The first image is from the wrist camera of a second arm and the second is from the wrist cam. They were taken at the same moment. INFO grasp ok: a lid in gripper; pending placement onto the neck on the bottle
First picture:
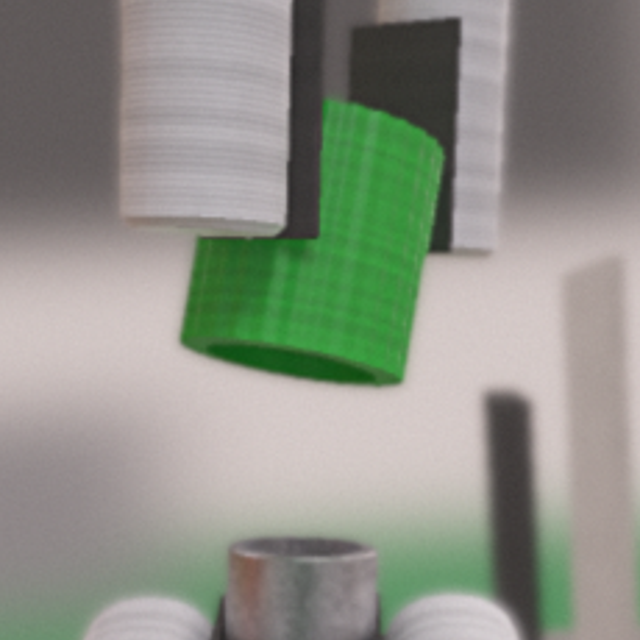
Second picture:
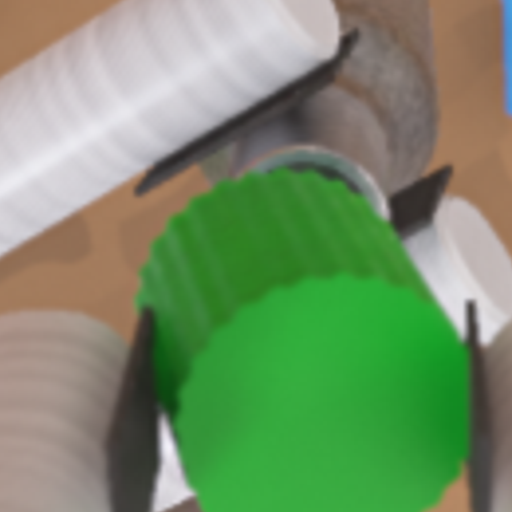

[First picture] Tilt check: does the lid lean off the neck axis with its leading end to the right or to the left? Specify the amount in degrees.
Left, 8°

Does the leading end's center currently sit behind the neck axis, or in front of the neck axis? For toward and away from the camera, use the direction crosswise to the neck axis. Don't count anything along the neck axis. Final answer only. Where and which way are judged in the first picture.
In front

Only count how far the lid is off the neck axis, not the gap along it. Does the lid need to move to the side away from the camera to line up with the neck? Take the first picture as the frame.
Yes

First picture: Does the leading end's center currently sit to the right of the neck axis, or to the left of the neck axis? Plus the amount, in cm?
Left, 0.12 cm

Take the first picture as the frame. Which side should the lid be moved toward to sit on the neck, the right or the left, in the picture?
right

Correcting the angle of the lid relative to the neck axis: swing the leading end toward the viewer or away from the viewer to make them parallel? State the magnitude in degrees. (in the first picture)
Away, 10°

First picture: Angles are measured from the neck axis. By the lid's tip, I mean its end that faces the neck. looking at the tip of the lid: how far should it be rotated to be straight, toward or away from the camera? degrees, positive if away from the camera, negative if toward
+10°
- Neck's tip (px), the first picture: (303, 545)
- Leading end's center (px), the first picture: (291, 364)
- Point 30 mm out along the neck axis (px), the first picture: (315, 105)
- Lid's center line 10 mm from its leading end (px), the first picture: (316, 221)
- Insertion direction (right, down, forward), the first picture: [-0.04, 0.99, 0.14]
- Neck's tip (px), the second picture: (304, 227)
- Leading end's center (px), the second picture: (272, 298)
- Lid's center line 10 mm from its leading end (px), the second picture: (307, 371)
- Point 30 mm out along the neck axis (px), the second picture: (284, 441)
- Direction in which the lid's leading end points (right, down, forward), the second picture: [-0.24, -0.36, 0.90]
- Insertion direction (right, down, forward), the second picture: [-0.02, -0.36, 0.93]
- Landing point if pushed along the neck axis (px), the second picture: (281, 221)
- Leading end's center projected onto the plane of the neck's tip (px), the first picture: (286, 547)
